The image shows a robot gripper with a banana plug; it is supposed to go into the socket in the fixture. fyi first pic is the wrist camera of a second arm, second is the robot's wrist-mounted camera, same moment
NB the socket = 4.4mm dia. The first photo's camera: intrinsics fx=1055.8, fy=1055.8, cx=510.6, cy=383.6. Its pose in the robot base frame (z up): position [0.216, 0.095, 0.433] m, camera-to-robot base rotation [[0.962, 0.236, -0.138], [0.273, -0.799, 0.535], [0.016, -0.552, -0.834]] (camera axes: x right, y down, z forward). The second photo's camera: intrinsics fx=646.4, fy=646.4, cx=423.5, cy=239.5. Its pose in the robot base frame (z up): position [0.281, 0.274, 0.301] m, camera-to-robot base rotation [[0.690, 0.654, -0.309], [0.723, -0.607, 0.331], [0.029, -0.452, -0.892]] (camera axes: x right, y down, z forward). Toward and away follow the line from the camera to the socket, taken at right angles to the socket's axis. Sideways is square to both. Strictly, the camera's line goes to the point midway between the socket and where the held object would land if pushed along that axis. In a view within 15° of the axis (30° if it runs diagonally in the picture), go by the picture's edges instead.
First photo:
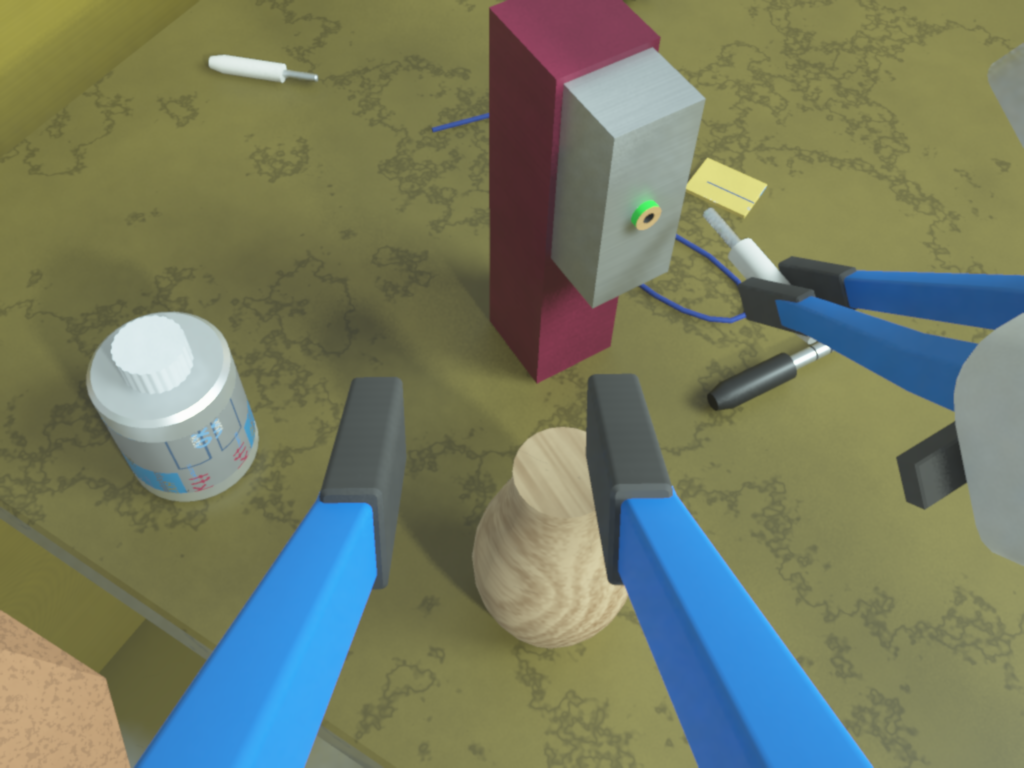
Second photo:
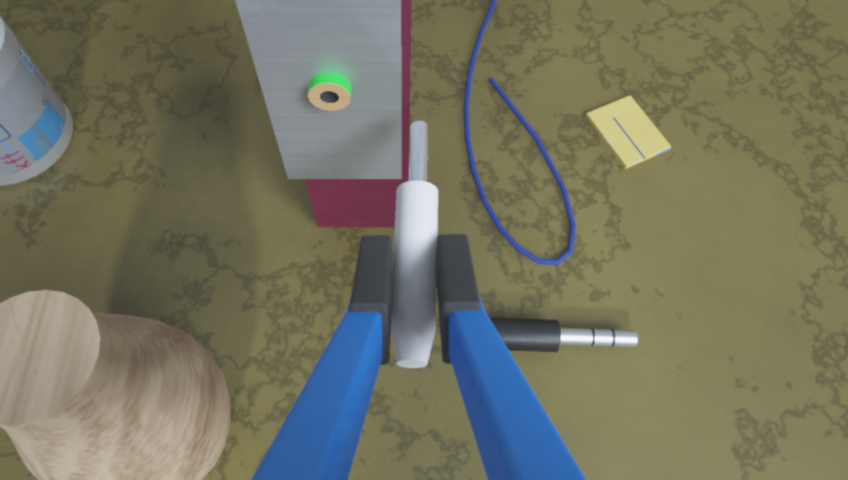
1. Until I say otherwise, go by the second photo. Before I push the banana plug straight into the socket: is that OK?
No. Tilt the banana plug's back end 2° right, pivoting on its tip. Shift the banana plug 20.7 mm left and 2.9 mm towards the camera. Then slide it straight in.
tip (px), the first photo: (707, 211)
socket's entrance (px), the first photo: (648, 218)
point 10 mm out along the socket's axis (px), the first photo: (667, 238)
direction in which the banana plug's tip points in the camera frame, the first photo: [-0.49, -0.74, 0.47]
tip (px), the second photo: (419, 124)
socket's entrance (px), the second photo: (329, 97)
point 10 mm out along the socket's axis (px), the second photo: (327, 132)
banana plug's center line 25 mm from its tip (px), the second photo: (416, 219)
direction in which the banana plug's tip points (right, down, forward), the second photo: [0.02, -0.90, 0.44]
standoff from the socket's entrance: 4.6 mm
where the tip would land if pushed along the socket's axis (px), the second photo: (419, 108)
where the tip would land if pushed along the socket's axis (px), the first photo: (698, 202)
